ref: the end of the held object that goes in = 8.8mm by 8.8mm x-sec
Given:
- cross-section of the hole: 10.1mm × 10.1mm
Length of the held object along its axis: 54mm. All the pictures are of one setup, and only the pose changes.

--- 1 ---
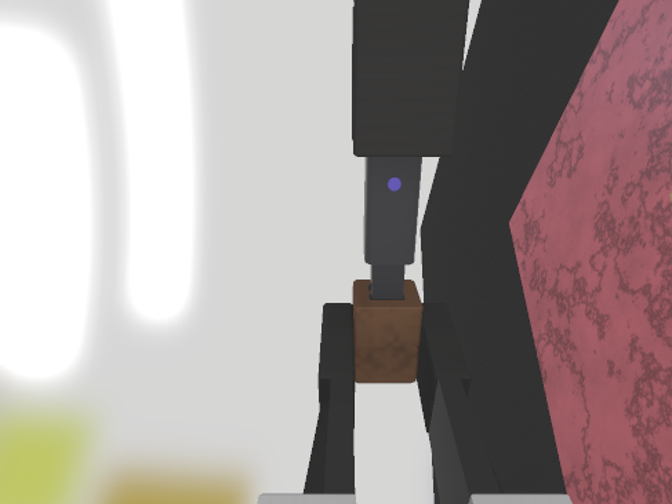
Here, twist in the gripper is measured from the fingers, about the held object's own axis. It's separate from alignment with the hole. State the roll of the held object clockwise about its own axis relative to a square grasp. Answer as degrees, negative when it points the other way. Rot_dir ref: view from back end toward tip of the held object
0.0
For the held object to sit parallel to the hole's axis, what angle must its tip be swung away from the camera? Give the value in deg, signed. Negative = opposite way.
0.0
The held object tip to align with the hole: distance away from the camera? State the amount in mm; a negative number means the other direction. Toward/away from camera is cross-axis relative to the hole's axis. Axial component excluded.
0.0
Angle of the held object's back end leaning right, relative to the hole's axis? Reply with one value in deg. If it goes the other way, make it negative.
0.0
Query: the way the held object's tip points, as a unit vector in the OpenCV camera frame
[0.00, 0.89, 0.45]

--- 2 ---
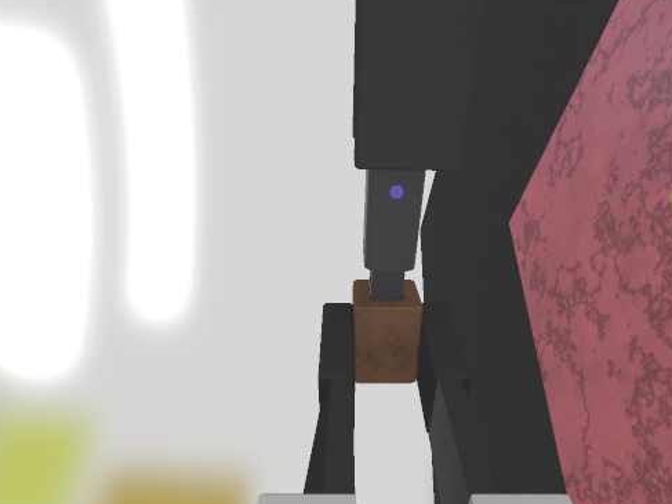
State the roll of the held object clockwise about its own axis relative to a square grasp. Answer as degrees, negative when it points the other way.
0.0
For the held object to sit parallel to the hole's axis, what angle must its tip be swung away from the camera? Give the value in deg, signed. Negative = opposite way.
-6.6
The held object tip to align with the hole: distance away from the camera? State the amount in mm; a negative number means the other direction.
+1.6
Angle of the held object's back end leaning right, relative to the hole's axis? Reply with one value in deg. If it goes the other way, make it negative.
+1.5
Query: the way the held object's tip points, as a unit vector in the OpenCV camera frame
[-0.01, 0.83, 0.56]

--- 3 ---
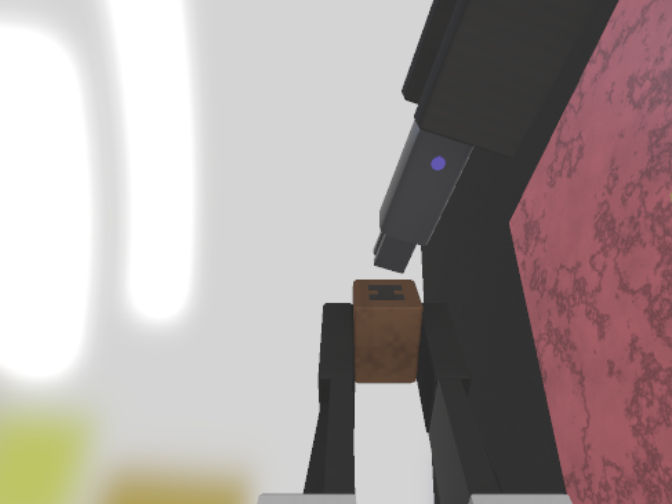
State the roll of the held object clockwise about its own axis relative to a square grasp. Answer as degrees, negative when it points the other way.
+2.9
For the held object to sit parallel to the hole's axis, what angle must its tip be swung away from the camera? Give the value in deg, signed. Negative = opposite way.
-8.0
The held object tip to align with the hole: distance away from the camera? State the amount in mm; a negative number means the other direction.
-2.4
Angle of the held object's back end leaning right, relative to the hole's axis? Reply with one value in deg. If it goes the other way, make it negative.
+17.9
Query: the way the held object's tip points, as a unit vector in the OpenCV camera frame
[-0.29, 0.76, 0.57]

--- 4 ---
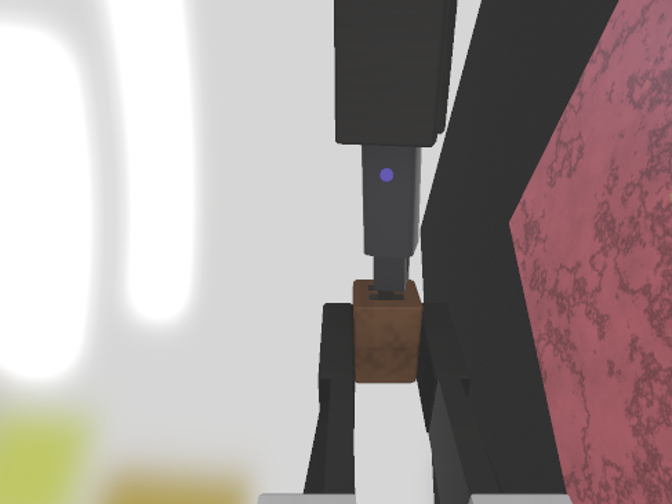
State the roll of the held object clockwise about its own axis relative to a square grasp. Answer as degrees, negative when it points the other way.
0.0
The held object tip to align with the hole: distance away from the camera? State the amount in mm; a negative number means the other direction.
-0.2
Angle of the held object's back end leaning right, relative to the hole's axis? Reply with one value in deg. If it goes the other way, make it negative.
-2.4
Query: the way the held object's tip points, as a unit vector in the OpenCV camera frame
[0.04, 0.89, 0.45]

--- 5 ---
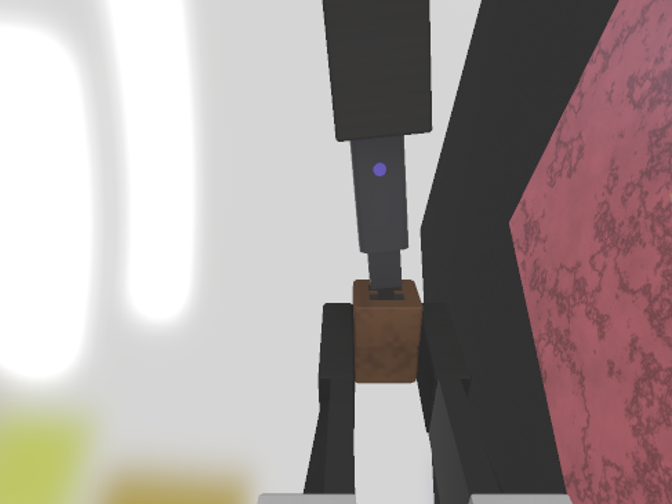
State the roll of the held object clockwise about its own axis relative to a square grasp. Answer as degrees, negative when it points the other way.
+0.6
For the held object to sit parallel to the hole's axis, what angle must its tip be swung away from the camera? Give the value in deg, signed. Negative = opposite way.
+4.3
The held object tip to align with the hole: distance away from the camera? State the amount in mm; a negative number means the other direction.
-1.4
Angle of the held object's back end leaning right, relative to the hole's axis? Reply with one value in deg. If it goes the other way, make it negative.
-6.0
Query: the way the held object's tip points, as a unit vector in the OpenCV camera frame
[0.10, 0.92, 0.38]

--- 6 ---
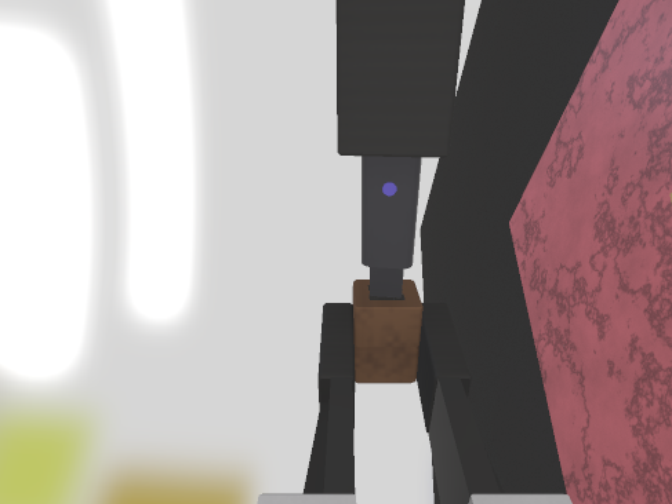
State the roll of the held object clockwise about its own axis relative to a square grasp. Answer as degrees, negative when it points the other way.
0.0
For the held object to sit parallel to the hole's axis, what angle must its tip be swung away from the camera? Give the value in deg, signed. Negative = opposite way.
-9.6
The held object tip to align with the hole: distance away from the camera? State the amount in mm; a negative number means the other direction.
+2.2
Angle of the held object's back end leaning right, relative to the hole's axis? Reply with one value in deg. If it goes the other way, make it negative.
-0.2
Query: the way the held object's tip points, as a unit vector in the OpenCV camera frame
[0.02, 0.80, 0.60]
